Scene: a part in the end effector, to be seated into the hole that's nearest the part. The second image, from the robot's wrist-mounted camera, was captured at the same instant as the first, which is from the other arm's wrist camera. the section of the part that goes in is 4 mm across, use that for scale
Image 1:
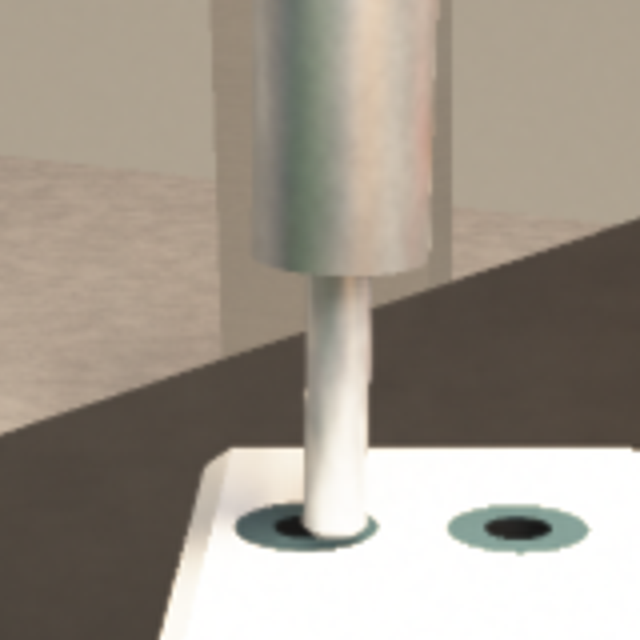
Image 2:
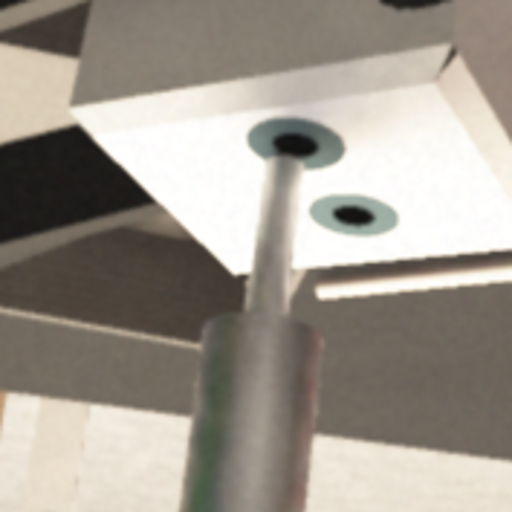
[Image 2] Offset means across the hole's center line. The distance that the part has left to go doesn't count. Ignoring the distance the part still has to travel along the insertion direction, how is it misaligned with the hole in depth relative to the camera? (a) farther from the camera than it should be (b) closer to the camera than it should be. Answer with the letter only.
a
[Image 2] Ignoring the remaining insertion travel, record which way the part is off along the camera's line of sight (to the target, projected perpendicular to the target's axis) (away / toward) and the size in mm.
Away, 2.6 mm
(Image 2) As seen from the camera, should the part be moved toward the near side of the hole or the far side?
near
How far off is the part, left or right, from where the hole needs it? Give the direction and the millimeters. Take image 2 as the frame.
0.8 mm left
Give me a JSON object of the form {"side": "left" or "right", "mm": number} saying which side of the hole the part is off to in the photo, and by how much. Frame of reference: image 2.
{"side": "left", "mm": 0.8}
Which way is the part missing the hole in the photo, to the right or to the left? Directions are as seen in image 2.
It's missing it to the left.
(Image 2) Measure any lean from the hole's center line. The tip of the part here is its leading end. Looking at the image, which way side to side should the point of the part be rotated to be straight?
Right
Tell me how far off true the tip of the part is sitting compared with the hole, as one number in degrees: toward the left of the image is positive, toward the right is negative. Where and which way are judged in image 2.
2.1°
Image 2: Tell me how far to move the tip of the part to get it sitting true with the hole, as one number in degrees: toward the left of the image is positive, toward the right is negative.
-2.1°
